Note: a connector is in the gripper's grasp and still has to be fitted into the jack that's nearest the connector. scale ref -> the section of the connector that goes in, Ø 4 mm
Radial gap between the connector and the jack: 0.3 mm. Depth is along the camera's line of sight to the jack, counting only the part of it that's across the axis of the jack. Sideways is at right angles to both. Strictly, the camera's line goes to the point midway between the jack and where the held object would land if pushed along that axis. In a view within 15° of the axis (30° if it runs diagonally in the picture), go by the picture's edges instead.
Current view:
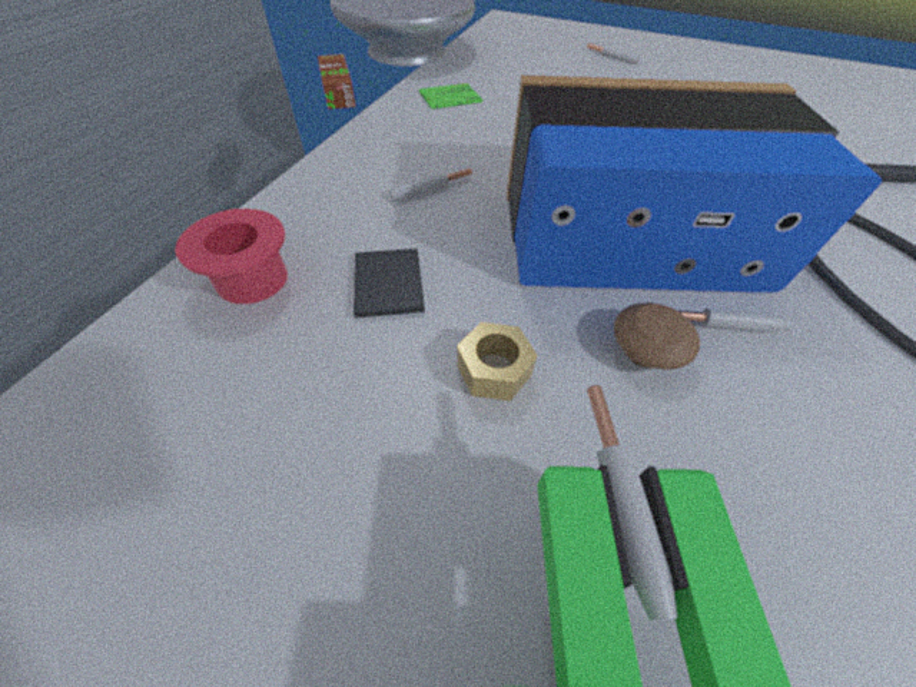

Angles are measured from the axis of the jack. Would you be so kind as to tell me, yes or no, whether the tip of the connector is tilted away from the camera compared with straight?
No
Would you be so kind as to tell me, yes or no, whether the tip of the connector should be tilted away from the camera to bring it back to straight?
Yes
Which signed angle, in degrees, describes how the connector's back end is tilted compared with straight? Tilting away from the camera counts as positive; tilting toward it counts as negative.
+4.8°
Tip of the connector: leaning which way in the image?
Left
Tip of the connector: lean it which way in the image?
Right
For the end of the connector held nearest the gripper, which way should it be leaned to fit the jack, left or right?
left
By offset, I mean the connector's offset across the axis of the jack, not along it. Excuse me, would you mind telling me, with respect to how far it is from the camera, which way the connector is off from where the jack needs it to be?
Too near the camera
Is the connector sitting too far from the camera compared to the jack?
No
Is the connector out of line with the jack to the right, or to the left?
left
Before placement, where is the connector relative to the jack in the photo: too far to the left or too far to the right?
It's too far to the left.
